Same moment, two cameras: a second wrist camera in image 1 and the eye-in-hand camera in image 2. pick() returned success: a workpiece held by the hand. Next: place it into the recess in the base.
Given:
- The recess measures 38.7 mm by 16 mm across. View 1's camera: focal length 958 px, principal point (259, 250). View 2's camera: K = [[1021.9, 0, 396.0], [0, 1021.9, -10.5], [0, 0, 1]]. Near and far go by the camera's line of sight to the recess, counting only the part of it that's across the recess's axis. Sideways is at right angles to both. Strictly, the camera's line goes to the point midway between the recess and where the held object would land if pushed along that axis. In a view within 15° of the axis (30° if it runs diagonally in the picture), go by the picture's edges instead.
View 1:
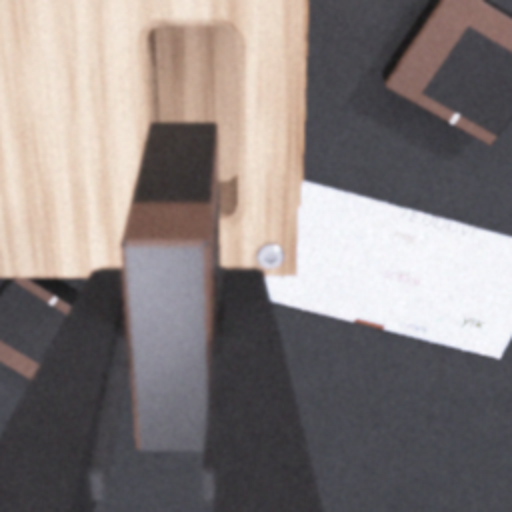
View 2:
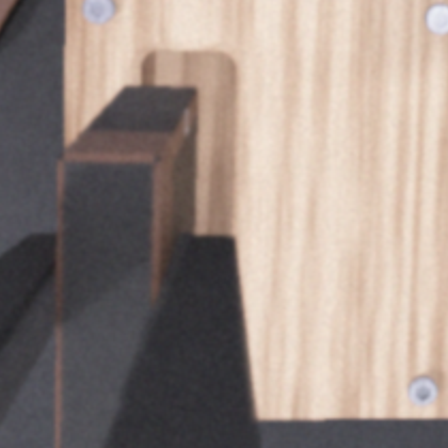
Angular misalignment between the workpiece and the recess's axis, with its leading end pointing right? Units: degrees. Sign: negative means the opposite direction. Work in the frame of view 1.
0.1

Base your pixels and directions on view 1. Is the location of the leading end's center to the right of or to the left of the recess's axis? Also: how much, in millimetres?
right, 0.8 mm

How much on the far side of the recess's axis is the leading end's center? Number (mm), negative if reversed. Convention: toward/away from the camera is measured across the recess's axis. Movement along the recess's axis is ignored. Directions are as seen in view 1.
2.6
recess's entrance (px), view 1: (193, 130)
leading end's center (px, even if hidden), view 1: (187, 216)
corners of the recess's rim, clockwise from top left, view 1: (143, 27), (236, 28), (237, 223), (155, 223)
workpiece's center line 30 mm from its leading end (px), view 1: (173, 323)
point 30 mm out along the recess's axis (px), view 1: (183, 207)
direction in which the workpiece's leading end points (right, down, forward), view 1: [-0.01, -0.51, 0.86]
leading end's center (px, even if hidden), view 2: (158, 200)
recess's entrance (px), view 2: (185, 165)
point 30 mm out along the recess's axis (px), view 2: (159, 224)
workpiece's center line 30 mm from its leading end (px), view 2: (119, 283)
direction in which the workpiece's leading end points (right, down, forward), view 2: [-0.08, -0.10, 0.99]
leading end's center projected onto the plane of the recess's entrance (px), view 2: (183, 149)
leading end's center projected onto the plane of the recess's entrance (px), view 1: (196, 144)

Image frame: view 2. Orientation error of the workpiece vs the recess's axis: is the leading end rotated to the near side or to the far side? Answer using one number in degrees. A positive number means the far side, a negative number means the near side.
0.0
